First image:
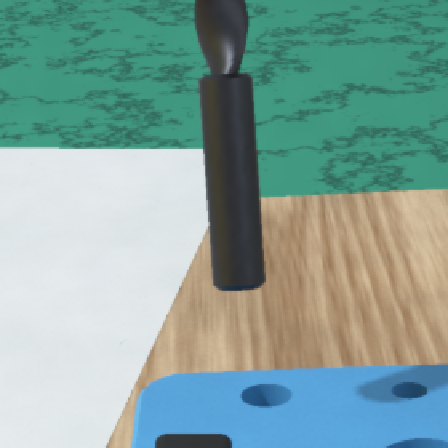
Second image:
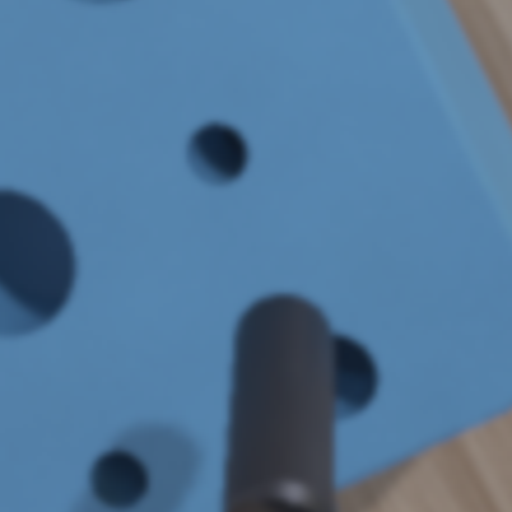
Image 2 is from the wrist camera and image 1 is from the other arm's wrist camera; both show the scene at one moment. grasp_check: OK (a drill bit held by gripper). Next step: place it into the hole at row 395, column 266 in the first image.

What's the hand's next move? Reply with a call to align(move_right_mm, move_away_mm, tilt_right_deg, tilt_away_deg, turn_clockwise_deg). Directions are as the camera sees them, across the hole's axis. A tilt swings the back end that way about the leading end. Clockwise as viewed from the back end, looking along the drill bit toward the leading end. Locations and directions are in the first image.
align(3.7, 9.1, 2, -15, 0)

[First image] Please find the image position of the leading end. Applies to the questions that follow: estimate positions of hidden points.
(239, 288)

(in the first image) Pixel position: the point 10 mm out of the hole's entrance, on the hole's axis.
(264, 342)

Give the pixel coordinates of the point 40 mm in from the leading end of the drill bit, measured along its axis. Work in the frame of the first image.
(222, 33)

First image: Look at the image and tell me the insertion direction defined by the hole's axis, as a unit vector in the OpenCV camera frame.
[0.05, 0.92, 0.39]

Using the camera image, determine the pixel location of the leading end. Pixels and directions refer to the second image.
(283, 333)

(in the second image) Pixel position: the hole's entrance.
(333, 377)

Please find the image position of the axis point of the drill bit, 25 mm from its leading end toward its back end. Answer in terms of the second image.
(279, 478)

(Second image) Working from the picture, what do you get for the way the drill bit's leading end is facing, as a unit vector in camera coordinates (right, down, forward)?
[-0.01, -0.42, 0.91]

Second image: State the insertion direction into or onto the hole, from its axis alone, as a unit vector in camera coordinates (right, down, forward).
[0.14, -0.21, 0.97]

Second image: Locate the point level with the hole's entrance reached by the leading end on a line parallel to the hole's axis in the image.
(323, 277)

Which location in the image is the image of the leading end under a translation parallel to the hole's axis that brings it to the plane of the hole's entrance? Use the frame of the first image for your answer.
(245, 421)

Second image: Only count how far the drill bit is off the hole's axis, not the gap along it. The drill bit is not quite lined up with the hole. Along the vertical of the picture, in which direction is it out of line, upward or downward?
Upward

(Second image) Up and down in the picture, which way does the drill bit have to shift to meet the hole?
Down
